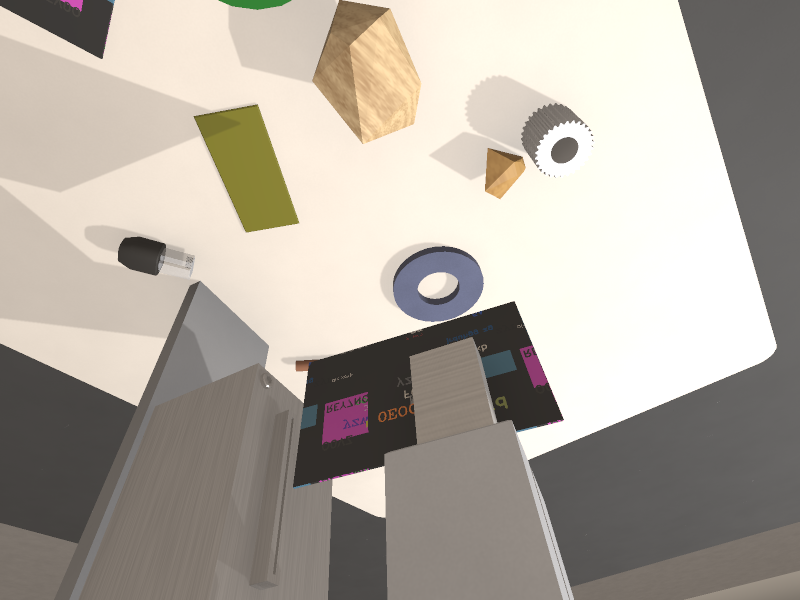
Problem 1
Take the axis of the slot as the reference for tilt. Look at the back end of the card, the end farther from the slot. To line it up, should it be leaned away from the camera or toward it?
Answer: Toward it
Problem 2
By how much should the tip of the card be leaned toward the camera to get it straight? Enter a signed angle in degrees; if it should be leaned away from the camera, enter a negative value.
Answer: -5.7°
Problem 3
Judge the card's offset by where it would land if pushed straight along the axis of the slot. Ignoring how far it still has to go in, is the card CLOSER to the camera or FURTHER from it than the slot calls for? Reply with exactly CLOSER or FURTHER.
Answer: FURTHER
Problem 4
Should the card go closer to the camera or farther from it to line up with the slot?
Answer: Closer
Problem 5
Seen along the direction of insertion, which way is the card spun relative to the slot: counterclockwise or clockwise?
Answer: It's spun clockwise.
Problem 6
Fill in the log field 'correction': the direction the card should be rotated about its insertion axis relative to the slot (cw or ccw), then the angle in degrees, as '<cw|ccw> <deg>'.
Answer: ccw 2.7
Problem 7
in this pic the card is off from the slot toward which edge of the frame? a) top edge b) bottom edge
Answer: a
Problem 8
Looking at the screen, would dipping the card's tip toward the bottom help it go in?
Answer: Yes
